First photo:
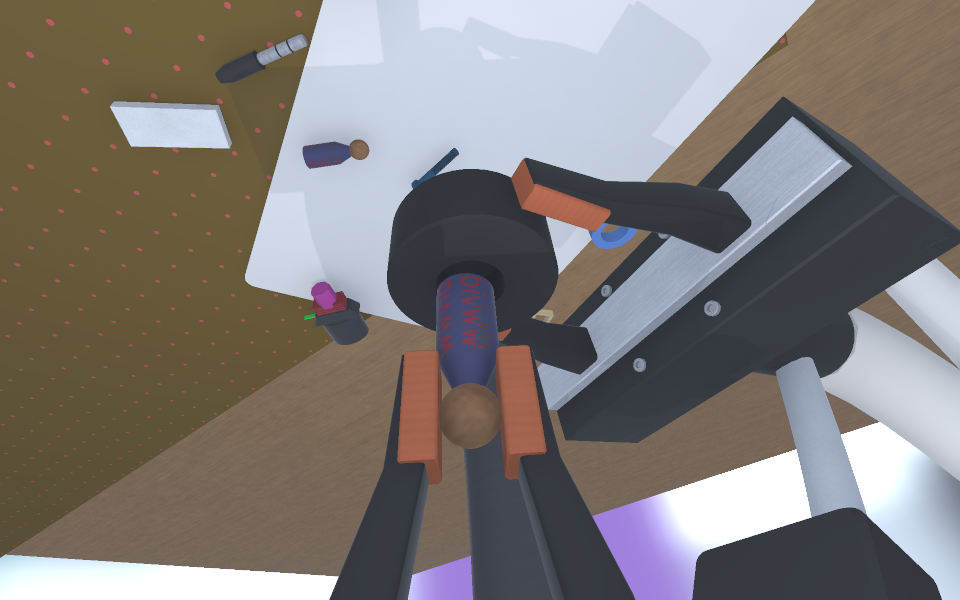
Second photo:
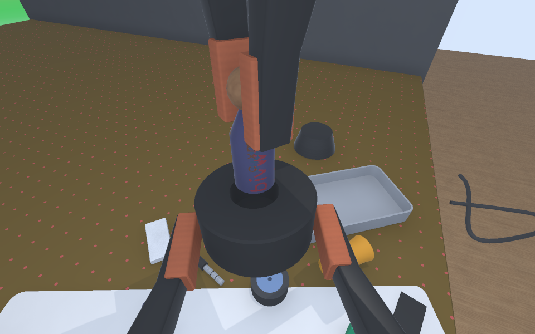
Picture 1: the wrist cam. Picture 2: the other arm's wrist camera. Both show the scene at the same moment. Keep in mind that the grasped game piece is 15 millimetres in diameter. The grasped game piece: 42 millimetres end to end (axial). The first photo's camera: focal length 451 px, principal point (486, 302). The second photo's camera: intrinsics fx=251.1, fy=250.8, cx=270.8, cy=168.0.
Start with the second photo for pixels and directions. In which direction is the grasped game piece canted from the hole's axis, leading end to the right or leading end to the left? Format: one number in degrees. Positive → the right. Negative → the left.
0
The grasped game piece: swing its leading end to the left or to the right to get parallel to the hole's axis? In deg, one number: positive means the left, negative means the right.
0
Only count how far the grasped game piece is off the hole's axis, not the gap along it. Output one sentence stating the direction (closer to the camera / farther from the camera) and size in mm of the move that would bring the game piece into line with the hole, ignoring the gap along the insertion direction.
Move it 1.8 mm closer to the camera.
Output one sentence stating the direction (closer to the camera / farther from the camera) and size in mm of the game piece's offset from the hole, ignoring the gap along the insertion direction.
The game piece is 1.8 mm farther from the camera.
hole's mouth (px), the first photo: (470, 286)
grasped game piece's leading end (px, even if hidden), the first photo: (465, 292)
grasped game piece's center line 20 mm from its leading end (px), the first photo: (467, 354)
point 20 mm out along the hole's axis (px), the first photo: (474, 346)
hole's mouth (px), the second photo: (254, 190)
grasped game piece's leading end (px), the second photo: (254, 181)
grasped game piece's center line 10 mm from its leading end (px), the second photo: (253, 159)
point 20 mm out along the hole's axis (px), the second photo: (251, 146)
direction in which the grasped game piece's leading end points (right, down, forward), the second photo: [0.00, 0.80, 0.60]
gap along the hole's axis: 3.1 mm
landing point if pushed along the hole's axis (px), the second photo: (255, 187)
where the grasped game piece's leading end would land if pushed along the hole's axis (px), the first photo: (464, 283)
